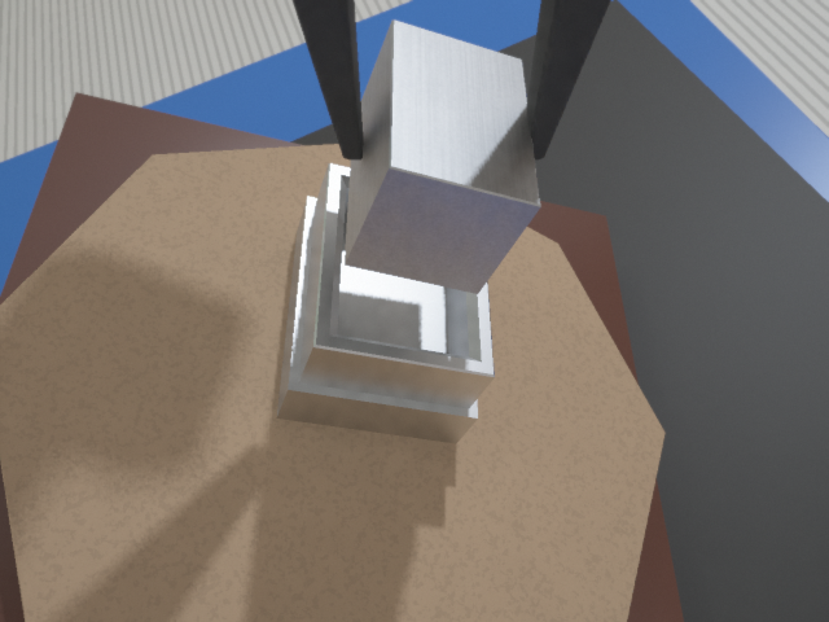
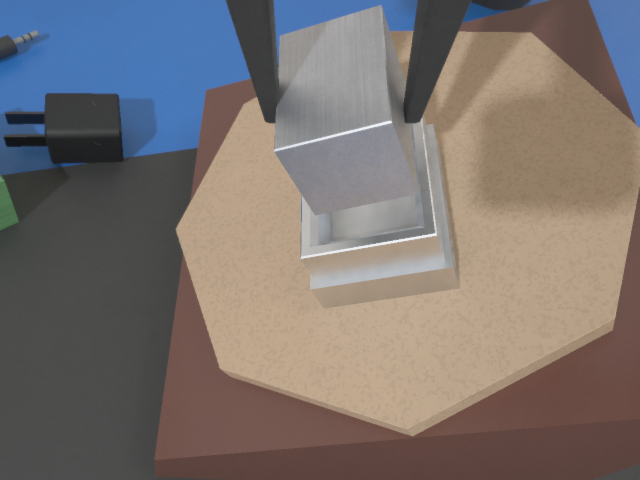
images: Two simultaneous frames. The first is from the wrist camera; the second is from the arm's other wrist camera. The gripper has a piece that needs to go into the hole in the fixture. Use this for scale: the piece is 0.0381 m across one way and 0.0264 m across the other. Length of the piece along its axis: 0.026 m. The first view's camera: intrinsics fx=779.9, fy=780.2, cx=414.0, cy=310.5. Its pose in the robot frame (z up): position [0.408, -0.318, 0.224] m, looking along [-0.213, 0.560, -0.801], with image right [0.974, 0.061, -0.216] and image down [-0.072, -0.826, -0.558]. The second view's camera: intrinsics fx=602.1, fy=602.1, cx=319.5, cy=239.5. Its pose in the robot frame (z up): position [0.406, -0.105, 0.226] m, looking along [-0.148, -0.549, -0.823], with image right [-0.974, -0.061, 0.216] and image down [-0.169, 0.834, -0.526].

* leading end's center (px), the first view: (412, 205)
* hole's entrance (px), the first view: (407, 263)
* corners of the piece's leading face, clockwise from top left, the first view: (352, 123), (468, 154), (477, 295), (343, 266)
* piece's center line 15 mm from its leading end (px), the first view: (439, 153)
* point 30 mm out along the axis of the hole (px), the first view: (457, 166)
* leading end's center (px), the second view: (362, 146)
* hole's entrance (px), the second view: (362, 174)
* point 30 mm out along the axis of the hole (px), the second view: (331, 101)
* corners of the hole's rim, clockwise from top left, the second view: (316, 132), (404, 112), (416, 222), (316, 240)
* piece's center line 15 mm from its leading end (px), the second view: (345, 108)
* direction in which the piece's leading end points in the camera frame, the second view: [0.34, 0.51, 0.79]
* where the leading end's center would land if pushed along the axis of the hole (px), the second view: (375, 179)
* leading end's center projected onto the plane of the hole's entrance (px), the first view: (391, 249)

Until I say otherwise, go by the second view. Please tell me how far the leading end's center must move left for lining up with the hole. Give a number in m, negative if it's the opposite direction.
+0.0029

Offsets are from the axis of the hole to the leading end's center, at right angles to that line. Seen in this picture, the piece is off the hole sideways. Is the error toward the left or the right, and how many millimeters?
Toward the right, 2.9 mm

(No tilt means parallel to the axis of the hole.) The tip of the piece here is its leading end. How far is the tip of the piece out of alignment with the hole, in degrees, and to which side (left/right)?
1.6 degrees, right

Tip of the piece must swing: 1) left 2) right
1

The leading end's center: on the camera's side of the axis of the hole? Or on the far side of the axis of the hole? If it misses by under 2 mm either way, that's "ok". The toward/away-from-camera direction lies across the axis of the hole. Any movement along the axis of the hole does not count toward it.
camera's side

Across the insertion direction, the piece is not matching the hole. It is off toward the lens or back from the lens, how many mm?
Toward the lens, 3.8 mm.

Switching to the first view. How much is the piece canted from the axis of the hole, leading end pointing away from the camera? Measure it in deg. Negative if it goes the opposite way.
-0.5

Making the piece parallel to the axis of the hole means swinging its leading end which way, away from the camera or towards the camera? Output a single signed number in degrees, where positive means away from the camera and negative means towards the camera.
+0.5
